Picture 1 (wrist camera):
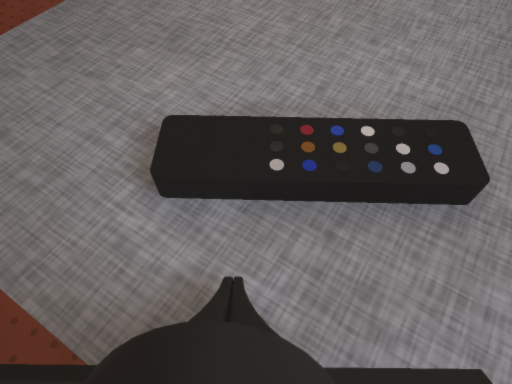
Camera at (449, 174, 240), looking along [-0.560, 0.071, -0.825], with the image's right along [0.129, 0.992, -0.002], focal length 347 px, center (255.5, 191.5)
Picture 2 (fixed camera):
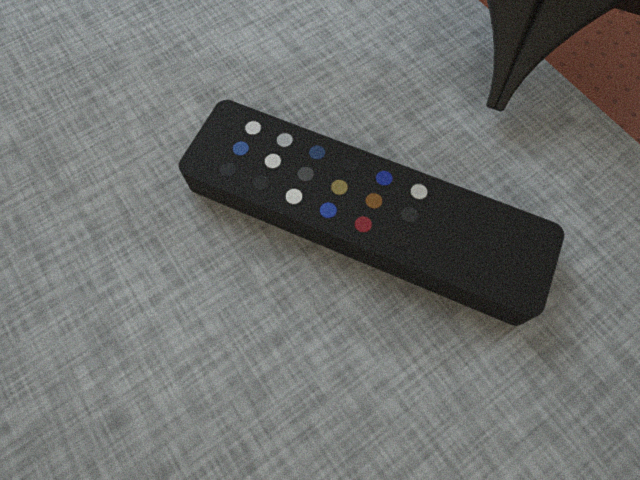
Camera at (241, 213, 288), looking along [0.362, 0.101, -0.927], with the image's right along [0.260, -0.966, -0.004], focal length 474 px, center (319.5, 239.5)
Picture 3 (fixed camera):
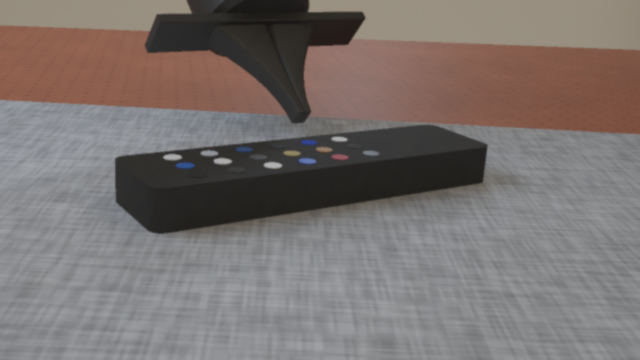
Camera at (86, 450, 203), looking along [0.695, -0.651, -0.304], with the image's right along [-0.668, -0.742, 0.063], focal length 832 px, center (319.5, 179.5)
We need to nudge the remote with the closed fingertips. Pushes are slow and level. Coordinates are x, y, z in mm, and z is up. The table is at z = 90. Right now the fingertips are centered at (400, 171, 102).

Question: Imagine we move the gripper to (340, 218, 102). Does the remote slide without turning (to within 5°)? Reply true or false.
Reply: true

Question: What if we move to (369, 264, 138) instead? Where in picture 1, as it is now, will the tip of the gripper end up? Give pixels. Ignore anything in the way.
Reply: (456, 146)

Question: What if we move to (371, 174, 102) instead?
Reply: (233, 224)

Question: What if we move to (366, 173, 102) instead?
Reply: (230, 214)
